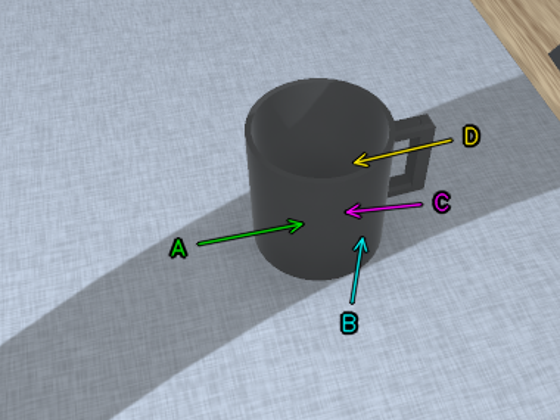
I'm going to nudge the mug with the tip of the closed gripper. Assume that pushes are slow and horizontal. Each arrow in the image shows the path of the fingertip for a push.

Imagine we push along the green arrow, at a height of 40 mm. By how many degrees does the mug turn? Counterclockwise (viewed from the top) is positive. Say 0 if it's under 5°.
19
